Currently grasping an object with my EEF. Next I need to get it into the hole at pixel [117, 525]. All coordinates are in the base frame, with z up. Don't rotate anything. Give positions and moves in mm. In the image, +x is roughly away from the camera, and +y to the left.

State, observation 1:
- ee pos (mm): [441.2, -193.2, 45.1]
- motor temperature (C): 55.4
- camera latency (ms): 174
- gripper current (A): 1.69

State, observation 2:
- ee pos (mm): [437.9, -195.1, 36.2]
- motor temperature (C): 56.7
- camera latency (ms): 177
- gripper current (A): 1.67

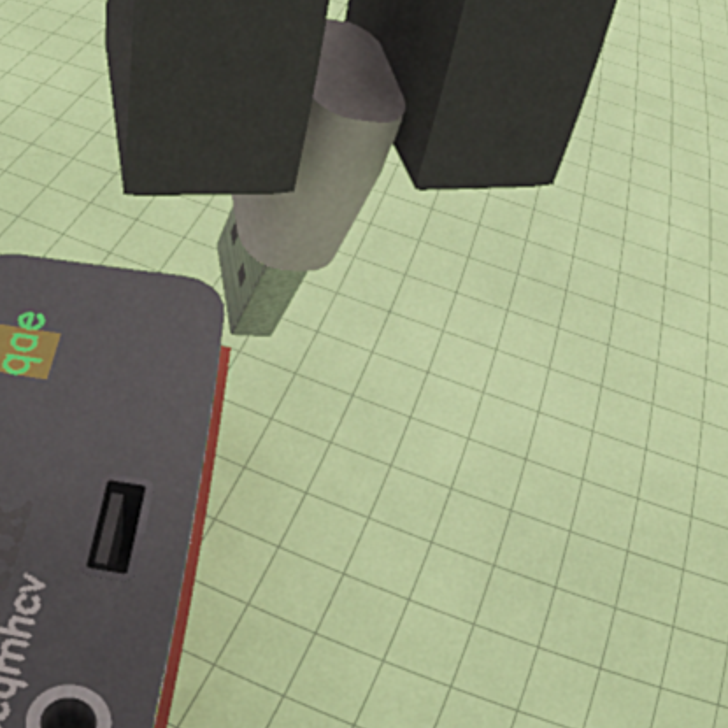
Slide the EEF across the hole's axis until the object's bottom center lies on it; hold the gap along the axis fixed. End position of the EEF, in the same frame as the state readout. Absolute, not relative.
[425.6, -181.7, 36.2]
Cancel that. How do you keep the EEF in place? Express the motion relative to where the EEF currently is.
[0.0, 0.0, 0.0]
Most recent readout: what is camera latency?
177 ms
